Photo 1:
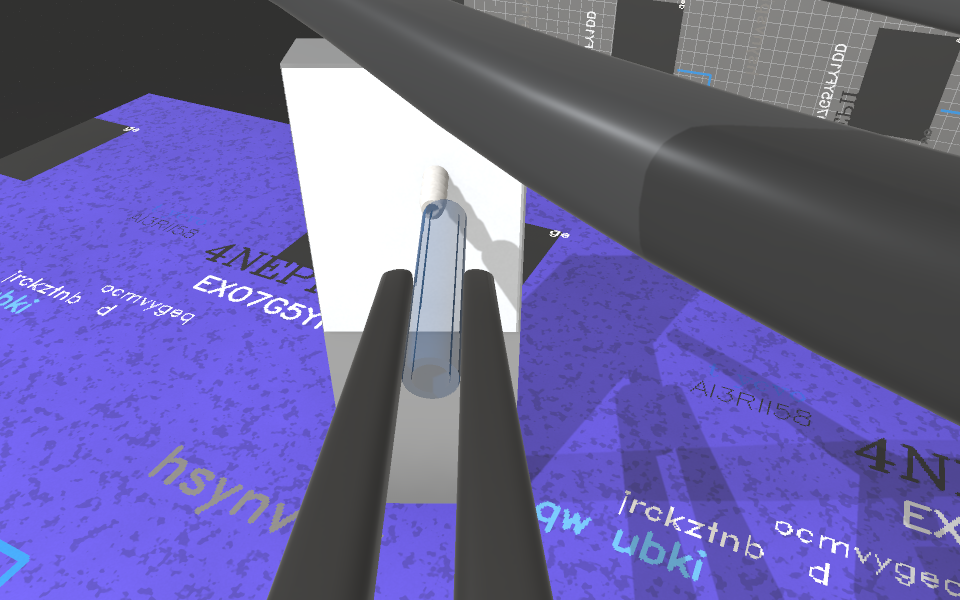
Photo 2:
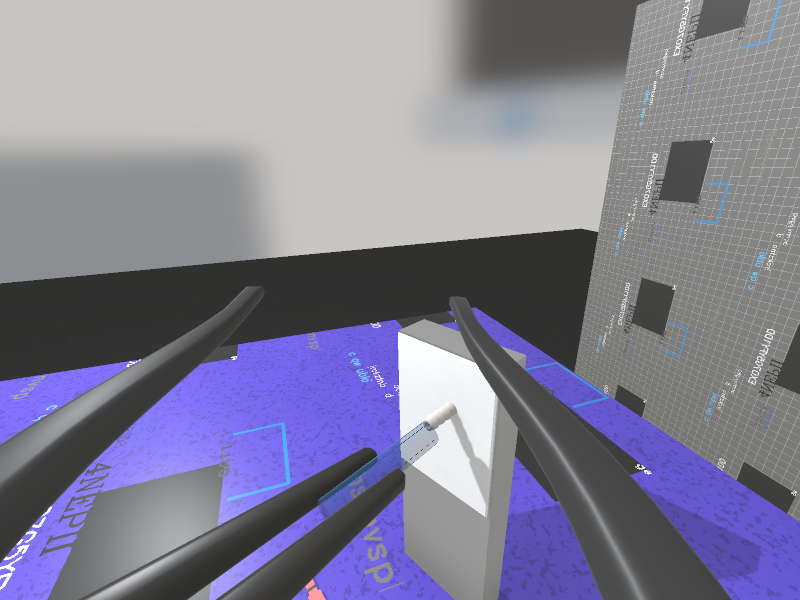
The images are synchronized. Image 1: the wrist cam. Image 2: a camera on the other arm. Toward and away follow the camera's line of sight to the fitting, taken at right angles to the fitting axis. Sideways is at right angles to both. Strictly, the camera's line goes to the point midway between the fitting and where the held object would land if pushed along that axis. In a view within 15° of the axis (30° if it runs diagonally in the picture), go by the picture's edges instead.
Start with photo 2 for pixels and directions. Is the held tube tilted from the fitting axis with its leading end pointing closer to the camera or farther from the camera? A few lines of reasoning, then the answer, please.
Leading end at (429, 433)
50 mm back along its center line: (328, 512)
If it were straight, that would be at (328, 507)
The difference has a component of 2.2 px farther from the camera
At about 1.09 px/mm, that's 2.2 / 1.09 = 2.0 mm
Its back end leans asin(2.0 / 50) = 2° that way, so its leading end points closer to the camera
So: Closer

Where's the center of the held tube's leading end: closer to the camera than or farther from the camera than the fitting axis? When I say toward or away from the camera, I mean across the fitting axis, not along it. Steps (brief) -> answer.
Photo 2: leading end at (429, 433), fitting at (427, 425)
Photo 1: leading end at (444, 218), fitting at (432, 209)
Let g be the gap along the axis, d the offset away from photo 2's camera, and s the offset downward in photo 2
s ≈ 2.8 mm
In photo 2 it looks 1.1 mm out along the axis: 0.81 g + 0.59 d - 0.01 s = 1.1
In photo 1 it looks 3.0 mm across the axis (right is positive): -0.52 d + 0.86 s = 3.0
Solving: g = 2.2 mm, d = -1.1 mm
So: Closer

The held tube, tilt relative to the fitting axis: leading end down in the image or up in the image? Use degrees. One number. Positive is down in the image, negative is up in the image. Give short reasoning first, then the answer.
Leading end at (429, 433)
50 mm back along its center line: (328, 512)
If it were straight, that would be at (328, 507)
The difference has a component of 3.7 px down in the image
At about 3.24 px/mm, that's 3.7 / 3.24 = 1.1 mm
Its back end leans asin(1.1 / 50) = 1° that way, so its leading end points up in the image
So: -1

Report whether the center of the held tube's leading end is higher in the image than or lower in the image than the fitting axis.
Lower
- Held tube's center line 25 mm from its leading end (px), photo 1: (438, 286)
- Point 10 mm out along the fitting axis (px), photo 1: (429, 232)
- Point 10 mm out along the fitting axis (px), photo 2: (411, 437)
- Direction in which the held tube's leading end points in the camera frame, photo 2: [0.71, -0.31, 0.63]
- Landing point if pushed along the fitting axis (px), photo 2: (432, 430)
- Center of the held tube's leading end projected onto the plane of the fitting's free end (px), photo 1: (445, 213)
